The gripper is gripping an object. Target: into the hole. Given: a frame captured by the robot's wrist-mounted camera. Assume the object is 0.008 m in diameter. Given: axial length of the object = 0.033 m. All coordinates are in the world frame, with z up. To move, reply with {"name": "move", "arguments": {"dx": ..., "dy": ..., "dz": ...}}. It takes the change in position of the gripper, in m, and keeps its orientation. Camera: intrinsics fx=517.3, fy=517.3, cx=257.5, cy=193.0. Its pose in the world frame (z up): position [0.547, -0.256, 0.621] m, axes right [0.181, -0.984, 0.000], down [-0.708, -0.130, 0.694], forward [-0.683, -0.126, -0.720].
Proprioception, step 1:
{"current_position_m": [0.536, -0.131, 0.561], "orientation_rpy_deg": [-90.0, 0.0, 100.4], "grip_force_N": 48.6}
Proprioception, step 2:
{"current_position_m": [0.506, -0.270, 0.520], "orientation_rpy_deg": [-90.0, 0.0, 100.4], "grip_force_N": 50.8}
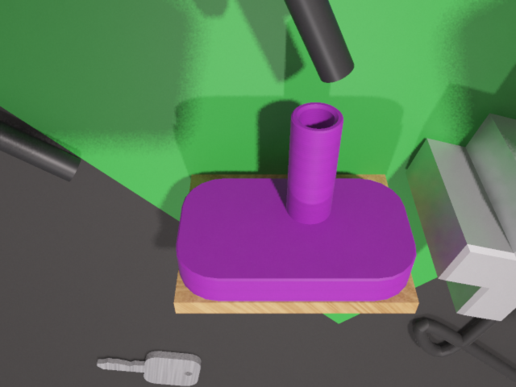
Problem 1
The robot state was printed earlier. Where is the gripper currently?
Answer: [0.506, -0.270, 0.520]

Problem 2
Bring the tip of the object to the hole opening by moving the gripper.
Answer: {"name": "move", "arguments": {"dx": -0.013, "dy": 0.001, "dz": -0.001}}

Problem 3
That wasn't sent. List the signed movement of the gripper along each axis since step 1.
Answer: [-0.030, -0.139, -0.041]

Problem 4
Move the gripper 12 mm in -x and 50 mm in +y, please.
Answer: {"name": "move", "arguments": {"dx": -0.012, "dy": 0.050, "dz": 0.000}}
